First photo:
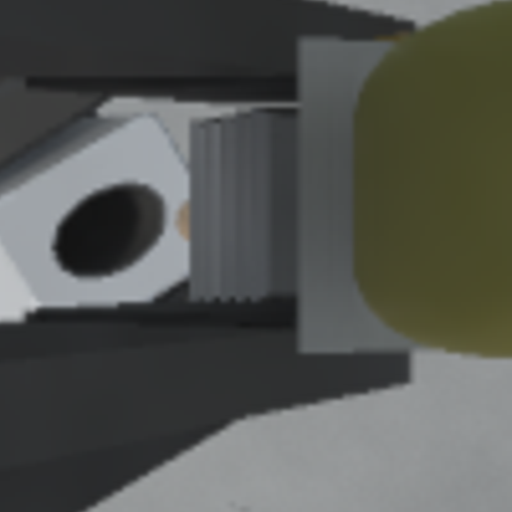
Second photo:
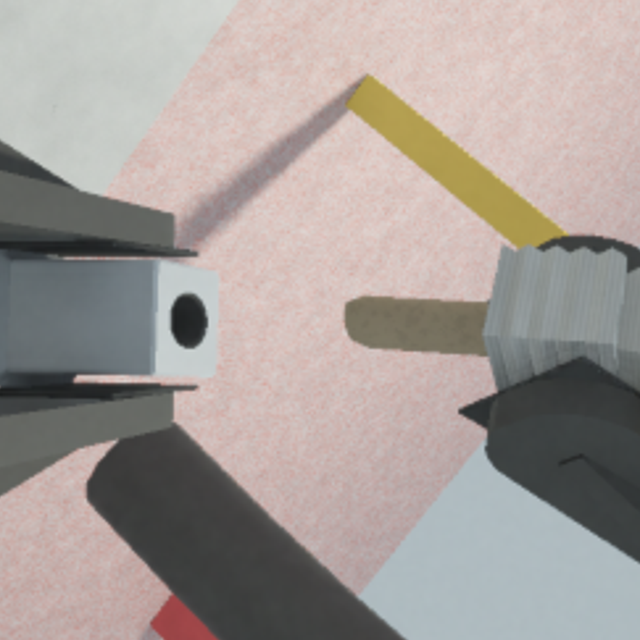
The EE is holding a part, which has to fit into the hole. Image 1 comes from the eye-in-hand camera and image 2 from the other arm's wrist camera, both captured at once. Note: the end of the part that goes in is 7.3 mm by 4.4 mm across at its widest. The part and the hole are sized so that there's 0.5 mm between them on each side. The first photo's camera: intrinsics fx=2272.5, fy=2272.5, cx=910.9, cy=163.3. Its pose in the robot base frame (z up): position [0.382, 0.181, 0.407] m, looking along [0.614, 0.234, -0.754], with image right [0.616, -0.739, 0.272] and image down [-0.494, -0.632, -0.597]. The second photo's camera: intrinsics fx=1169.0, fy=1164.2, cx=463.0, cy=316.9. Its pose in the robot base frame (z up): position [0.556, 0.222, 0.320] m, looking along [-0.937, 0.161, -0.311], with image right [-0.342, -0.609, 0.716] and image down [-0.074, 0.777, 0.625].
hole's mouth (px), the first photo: (110, 230)
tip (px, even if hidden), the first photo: (221, 221)
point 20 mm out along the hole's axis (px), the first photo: (204, 234)
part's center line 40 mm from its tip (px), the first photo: (466, 195)
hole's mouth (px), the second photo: (189, 320)
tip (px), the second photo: (351, 321)
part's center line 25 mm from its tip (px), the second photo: (590, 336)
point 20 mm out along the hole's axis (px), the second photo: (363, 322)
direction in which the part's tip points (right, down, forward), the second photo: [-0.97, -0.06, 0.24]
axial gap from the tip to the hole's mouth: 0.0192 m
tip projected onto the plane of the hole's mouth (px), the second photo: (182, 320)
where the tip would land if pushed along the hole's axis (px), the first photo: (129, 218)
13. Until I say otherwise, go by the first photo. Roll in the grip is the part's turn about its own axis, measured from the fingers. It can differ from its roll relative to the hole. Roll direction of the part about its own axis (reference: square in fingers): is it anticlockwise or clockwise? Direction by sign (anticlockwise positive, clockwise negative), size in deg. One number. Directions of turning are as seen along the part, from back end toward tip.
0.0
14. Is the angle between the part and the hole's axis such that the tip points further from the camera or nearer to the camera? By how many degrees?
further, 1.6°
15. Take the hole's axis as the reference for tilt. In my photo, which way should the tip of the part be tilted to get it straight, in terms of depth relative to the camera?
Toward the camera
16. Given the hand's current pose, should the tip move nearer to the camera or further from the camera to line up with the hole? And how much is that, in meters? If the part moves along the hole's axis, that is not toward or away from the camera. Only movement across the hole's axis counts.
nearer, 0.0014 m
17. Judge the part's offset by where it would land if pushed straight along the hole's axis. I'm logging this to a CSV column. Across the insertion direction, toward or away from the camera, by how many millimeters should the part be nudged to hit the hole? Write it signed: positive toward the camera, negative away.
1.4
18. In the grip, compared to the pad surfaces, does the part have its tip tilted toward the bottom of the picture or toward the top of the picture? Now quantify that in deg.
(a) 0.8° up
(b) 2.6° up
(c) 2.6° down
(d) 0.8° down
c
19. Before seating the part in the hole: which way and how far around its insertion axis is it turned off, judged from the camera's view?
clockwise 31.8°
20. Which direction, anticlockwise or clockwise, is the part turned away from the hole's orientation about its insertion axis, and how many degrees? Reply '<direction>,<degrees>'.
clockwise,31.8
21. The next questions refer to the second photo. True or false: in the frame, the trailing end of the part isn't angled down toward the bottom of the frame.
False
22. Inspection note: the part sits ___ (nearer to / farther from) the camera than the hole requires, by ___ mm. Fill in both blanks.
Nearer to, 1.7 mm
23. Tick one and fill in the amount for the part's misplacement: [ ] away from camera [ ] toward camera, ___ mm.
Toward camera, 1.7 mm
